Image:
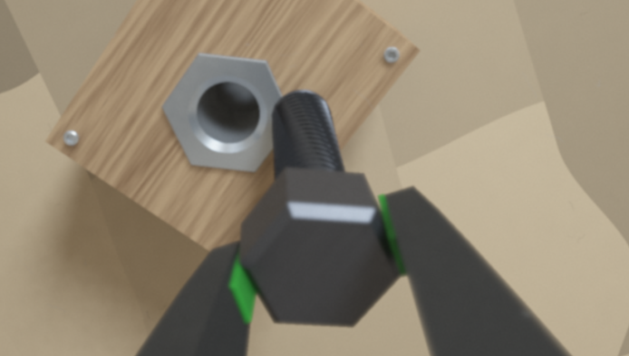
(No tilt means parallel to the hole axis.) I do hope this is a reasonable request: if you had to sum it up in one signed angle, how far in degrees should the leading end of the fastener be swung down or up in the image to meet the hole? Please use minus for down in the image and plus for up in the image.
-9°

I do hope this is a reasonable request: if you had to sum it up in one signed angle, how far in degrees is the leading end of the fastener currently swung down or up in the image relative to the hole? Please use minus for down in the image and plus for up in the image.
+9°

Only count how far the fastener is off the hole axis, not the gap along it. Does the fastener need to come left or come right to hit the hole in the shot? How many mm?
Left, 20 mm

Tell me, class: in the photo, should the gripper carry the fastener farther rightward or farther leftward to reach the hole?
It should carry it farther leftward.

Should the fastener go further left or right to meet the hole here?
left

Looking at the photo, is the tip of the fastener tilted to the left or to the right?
To the left.
